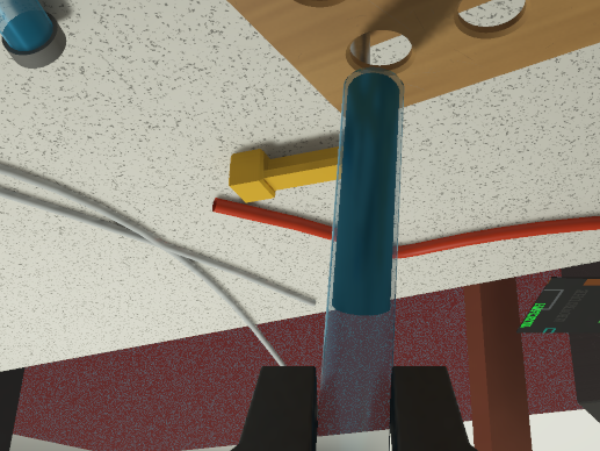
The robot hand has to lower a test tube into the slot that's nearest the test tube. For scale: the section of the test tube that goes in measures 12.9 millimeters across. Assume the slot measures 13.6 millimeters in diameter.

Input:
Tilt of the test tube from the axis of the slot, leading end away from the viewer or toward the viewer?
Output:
toward

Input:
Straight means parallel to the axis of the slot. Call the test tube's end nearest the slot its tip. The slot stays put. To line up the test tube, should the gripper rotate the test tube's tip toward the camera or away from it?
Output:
Rotate the tip 2° away from the camera.

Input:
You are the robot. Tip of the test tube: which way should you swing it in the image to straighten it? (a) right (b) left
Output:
b

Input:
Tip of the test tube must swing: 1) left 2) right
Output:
1

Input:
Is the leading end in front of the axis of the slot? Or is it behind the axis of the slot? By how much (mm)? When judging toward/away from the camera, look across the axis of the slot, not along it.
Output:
0.1 mm in front

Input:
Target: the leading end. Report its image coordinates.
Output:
[374, 83]

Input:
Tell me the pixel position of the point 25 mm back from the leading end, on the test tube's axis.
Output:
[367, 188]

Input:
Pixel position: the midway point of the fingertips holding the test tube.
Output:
[353, 390]

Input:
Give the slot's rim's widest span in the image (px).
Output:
63

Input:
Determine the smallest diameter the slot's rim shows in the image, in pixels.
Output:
41

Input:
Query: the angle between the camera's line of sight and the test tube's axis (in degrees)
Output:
55

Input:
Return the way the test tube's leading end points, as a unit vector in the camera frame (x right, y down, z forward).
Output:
[0.06, -0.92, 0.38]

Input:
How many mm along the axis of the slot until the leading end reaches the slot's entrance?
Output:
7.8 mm

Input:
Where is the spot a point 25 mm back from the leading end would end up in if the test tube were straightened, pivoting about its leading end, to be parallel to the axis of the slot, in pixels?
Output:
[375, 186]

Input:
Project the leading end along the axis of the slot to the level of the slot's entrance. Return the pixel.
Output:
[373, 54]
